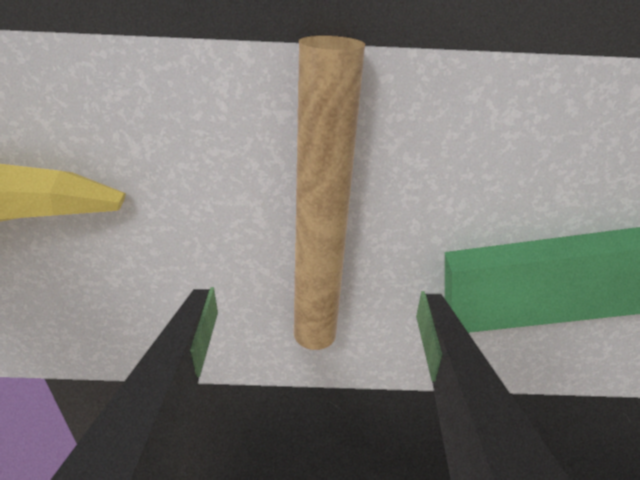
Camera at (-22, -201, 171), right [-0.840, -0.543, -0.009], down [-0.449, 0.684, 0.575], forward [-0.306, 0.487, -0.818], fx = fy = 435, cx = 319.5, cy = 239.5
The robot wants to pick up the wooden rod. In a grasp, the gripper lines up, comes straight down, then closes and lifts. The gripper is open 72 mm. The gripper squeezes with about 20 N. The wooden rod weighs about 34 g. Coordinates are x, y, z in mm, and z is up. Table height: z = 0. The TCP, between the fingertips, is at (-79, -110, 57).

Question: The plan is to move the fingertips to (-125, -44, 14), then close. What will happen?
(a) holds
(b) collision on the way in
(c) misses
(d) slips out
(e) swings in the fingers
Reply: c

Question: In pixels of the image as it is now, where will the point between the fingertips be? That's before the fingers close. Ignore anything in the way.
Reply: (323, 356)

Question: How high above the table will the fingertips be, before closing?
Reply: 14 mm
